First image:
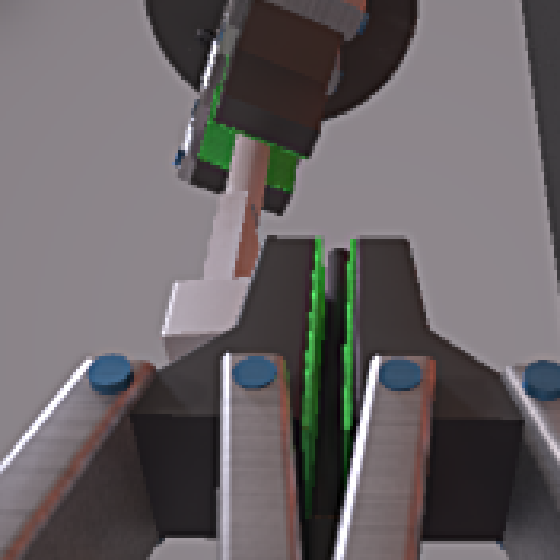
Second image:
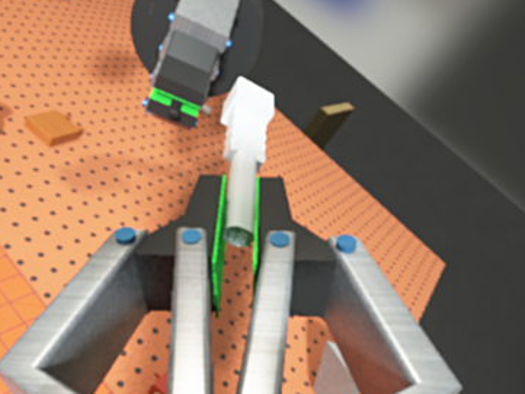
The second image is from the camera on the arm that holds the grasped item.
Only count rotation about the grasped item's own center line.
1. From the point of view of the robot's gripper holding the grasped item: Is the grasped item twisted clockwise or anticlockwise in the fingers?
clockwise
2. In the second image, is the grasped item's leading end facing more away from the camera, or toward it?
away
